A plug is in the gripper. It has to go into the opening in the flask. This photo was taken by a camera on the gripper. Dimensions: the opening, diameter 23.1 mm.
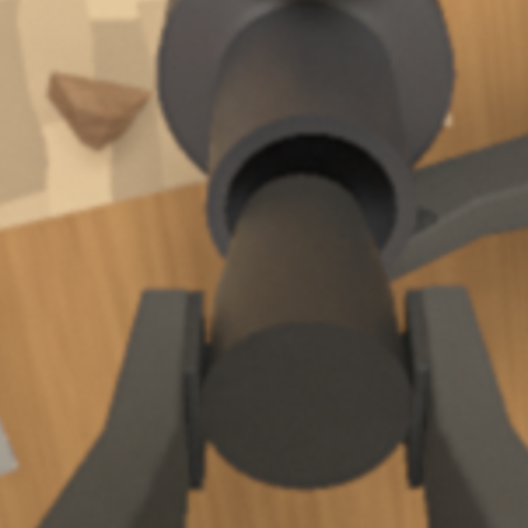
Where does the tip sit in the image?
(301, 232)

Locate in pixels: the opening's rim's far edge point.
(313, 283)

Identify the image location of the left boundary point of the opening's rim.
(224, 213)

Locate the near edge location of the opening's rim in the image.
(308, 132)

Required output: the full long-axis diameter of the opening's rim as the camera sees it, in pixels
173

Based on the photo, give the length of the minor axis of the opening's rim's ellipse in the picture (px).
150

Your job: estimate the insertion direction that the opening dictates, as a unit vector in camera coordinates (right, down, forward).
[0.02, -0.53, 0.85]

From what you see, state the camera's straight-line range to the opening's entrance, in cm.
18.7 cm

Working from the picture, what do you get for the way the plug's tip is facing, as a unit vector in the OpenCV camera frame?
[0.02, -0.53, 0.85]

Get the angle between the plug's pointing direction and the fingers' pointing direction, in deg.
2

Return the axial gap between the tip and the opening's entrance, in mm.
2.1

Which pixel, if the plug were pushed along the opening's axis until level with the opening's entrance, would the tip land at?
(301, 224)

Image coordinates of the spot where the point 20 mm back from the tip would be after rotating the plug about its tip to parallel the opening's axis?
(303, 316)

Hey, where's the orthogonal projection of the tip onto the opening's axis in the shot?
(311, 218)

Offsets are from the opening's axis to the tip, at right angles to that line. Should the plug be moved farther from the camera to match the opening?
No

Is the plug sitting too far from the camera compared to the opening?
Yes

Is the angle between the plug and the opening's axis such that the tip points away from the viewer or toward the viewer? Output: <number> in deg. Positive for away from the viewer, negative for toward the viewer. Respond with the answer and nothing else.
0
